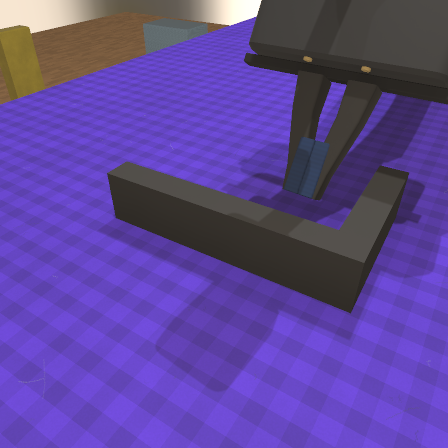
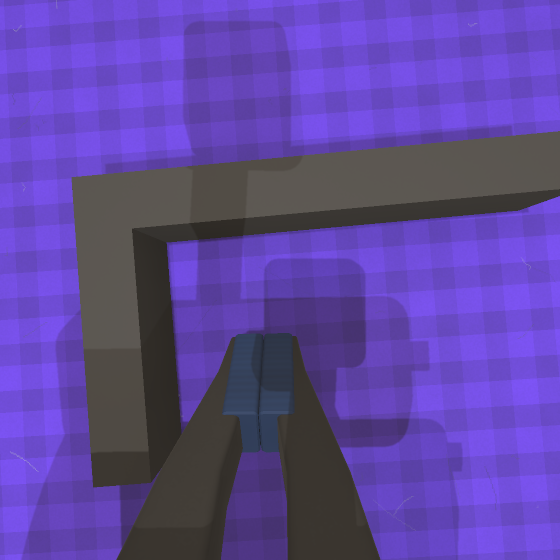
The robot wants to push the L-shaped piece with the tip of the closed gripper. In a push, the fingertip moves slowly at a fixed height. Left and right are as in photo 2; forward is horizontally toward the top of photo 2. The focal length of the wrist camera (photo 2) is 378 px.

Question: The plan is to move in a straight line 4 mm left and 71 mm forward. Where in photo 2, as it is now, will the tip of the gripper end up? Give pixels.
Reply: [254, 144]

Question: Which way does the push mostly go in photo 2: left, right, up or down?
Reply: up

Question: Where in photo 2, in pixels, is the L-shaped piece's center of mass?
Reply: [259, 246]

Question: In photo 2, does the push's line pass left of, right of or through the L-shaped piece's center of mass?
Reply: Through it

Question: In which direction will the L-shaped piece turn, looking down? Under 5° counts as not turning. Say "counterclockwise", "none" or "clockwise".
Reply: none
